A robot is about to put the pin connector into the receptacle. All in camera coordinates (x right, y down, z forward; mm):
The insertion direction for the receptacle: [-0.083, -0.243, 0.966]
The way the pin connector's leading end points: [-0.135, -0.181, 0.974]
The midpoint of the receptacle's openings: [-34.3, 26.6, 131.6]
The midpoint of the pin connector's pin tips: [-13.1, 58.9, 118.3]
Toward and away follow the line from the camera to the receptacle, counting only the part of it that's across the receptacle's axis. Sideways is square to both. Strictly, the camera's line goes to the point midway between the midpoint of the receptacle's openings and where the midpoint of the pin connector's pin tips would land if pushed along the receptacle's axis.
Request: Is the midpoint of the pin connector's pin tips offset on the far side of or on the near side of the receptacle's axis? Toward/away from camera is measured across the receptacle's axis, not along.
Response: far side

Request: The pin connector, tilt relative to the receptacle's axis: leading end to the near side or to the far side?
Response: far side

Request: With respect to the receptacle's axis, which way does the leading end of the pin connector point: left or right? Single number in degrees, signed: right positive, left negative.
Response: -2.2

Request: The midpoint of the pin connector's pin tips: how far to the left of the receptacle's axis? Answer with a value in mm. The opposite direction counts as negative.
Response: -25
